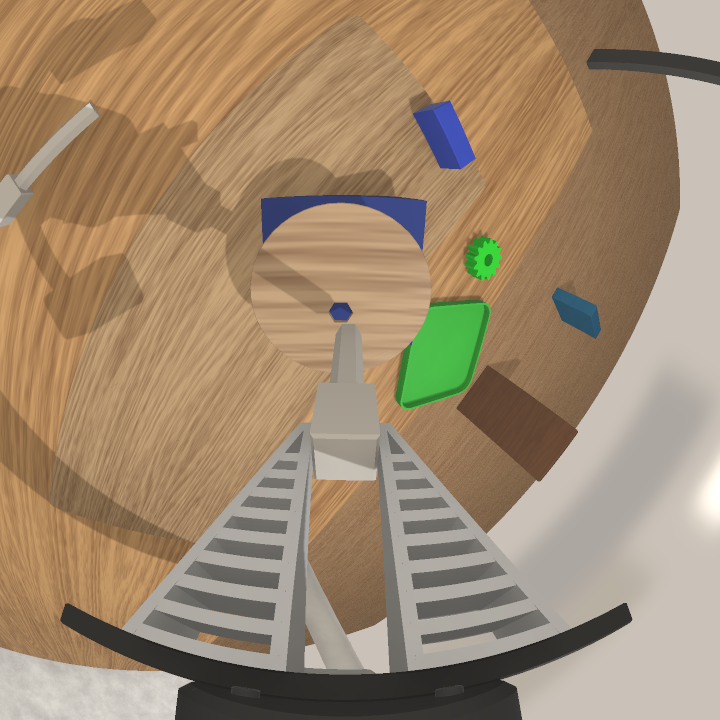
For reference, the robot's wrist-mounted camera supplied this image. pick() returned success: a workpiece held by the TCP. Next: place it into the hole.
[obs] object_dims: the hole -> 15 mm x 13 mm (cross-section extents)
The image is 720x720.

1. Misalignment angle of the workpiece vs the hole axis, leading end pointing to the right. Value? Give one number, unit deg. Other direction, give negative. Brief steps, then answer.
Leading end at [348, 334]
50 mm back along its center line: [347, 382]
If it were straight, that would be at [348, 388]
The difference has a component of 1.4 px to the left
At about 2.43 px/mm, that's 1.4 / 2.43 = 0.6 mm
Its rear end leans asin(0.6 / 50) = 1° that way, so its leading end points to the right
=> 1
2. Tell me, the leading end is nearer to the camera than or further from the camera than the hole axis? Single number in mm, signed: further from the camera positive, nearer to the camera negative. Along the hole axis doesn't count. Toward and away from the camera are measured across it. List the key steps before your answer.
Leading end at [348, 334], hole at [340, 312]
Gap along the axis ≈ 19.0 mm
Pushed straight in, it lands at [348, 320]
Its miss has a component of 7.1 px further from the camera
Scale that way ≈ 1.53 px/mm
Offset = 7.1 / 1.53 = 4.6 mm
=> 4.6
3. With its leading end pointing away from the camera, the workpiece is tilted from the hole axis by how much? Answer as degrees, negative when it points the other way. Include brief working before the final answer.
If it were straight, the workpiece would be seen about 27° from end-on
It's seen about 23° from end-on
Its rear end leans 27 - 23 = 4° nearer to the camera, so its leading end points further from the camera
=> 4
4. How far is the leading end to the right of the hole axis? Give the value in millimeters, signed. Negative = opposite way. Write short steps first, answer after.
Leading end at [348, 334], hole at [340, 312]
Gap along the axis ≈ 19.0 mm
Pushed straight in, it lands at [348, 320]
Its miss has a component of 8.4 px to the right
Scale that way ≈ 1.67 px/mm
Offset = 8.4 / 1.67 = 5.0 mm
=> 5.0
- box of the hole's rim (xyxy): [328, 302, 352, 322]
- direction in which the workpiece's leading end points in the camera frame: [-0.02, -0.47, 0.88]
